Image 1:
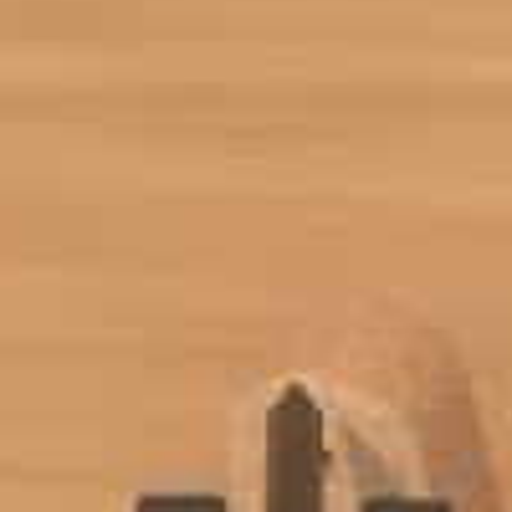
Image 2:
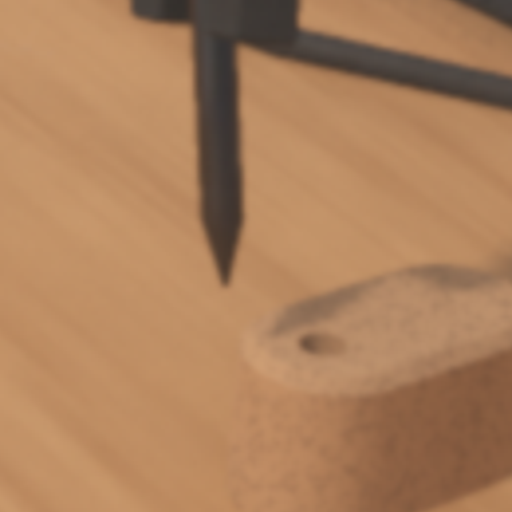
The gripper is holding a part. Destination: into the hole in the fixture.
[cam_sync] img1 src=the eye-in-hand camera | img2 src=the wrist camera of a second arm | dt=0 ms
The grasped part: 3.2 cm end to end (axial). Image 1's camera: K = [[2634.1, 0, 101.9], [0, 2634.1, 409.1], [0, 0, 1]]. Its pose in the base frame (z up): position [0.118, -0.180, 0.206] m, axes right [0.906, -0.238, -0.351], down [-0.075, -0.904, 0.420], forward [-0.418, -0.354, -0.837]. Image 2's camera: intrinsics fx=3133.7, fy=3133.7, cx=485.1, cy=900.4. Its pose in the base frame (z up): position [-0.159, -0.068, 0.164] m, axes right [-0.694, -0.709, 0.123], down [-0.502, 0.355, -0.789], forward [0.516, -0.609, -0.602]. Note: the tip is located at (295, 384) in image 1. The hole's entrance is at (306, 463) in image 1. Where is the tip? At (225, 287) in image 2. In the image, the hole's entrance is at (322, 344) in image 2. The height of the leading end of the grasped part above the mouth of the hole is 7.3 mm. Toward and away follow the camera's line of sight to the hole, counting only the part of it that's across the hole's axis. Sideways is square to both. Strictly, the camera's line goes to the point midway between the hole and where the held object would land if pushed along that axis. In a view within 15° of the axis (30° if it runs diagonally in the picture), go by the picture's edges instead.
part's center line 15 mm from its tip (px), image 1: (294, 474)
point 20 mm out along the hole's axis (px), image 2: (342, 157)
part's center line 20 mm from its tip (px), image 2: (216, 75)
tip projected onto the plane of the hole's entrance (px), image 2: (220, 355)
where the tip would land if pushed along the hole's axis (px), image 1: (321, 347)
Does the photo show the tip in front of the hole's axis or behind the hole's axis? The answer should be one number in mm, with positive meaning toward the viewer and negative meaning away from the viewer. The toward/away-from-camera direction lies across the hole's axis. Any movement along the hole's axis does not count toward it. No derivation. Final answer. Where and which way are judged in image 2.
4.5
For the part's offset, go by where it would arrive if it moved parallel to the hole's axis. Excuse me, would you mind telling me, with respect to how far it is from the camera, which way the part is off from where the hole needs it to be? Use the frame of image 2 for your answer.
Too near the camera
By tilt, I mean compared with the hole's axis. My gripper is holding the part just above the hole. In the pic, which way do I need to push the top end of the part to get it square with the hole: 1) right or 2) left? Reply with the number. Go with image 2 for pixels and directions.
1
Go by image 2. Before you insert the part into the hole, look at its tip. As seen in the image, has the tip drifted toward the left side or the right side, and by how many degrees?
The right side, 7 degrees
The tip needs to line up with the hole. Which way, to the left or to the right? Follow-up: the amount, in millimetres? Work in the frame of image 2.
right, 10.0 mm
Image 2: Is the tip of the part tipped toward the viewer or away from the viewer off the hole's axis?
toward
